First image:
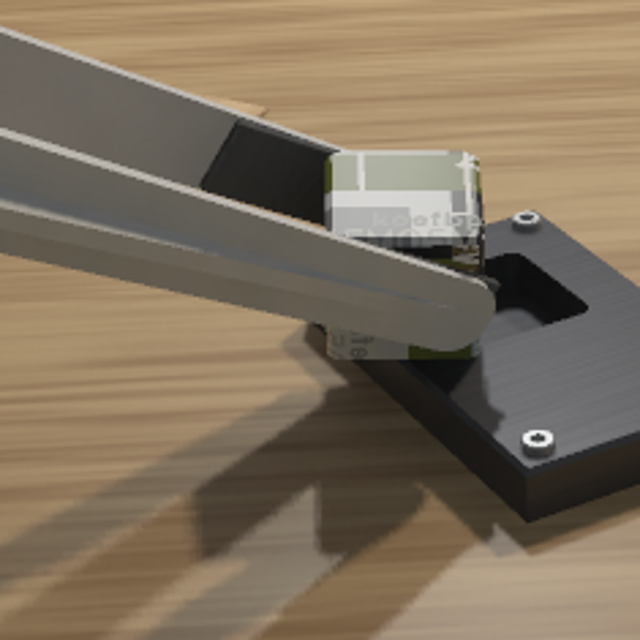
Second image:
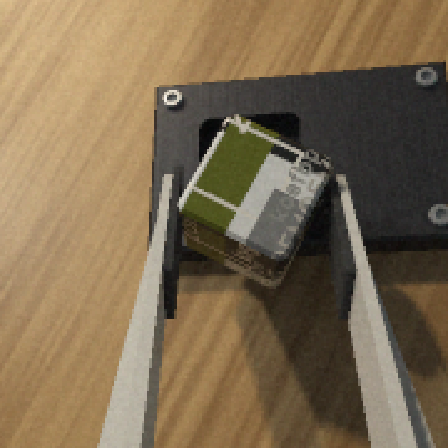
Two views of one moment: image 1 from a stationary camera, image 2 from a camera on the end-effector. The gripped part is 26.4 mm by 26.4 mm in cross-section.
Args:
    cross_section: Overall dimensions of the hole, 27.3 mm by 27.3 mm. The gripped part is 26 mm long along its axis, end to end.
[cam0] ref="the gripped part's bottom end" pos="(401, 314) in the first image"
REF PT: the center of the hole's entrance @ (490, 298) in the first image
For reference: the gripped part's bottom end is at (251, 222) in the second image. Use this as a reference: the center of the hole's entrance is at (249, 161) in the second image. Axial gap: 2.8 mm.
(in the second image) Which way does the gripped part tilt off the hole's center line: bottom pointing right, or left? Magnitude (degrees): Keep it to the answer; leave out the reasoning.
9° left
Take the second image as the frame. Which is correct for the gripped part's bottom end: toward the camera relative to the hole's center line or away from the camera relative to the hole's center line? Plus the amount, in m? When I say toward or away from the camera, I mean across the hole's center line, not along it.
0.018 m toward
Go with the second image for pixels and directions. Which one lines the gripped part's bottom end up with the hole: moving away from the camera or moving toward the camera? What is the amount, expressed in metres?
0.018 m away
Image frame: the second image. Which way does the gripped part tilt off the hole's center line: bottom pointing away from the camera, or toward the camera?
away
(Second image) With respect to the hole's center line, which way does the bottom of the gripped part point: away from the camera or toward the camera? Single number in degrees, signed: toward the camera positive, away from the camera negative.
-5
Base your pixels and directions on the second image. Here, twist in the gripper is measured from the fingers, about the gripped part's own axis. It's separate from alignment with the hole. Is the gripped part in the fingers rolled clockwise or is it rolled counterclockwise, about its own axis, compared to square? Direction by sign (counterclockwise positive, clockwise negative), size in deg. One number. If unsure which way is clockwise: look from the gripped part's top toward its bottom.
-27
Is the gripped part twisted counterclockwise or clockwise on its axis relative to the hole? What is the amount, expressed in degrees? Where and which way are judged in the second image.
27° clockwise
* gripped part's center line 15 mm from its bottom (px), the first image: (403, 246)
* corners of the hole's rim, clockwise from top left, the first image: (387, 287), (517, 249), (595, 310), (461, 351)
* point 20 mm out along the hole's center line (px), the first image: (487, 199)
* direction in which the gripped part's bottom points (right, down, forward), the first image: [-0.05, 0.79, 0.61]
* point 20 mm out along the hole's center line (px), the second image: (237, 125)
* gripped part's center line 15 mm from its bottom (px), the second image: (254, 202)
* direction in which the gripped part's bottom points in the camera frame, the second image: [0.00, 0.32, 0.95]
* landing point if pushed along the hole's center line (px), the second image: (253, 226)
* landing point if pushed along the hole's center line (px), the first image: (402, 328)
